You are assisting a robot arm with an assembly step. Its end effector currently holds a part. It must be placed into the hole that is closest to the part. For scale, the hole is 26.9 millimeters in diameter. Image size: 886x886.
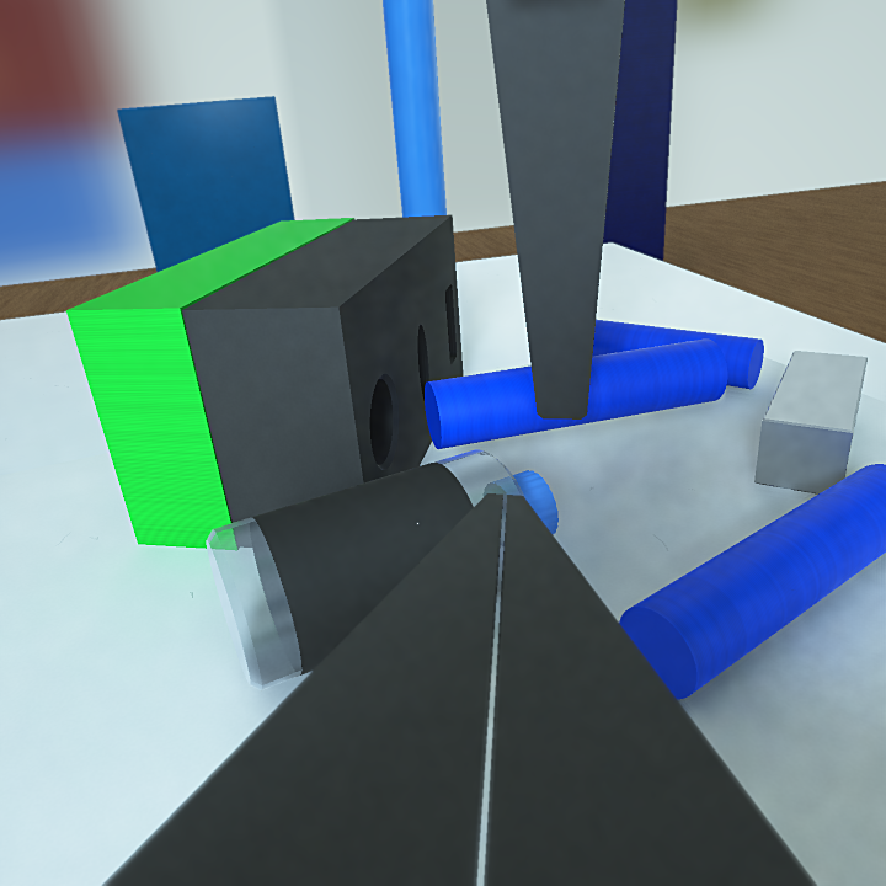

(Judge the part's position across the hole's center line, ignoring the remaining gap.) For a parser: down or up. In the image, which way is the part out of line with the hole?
up

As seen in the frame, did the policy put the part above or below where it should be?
Above

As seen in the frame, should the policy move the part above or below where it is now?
Below

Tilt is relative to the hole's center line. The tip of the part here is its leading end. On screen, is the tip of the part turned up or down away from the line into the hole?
down

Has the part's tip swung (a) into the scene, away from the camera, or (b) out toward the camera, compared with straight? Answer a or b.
b

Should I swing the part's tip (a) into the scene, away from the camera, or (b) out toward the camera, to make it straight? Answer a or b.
a

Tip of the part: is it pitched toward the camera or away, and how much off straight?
Toward, 25°

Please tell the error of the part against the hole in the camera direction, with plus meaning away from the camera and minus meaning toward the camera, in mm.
+5 mm

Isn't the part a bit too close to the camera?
No
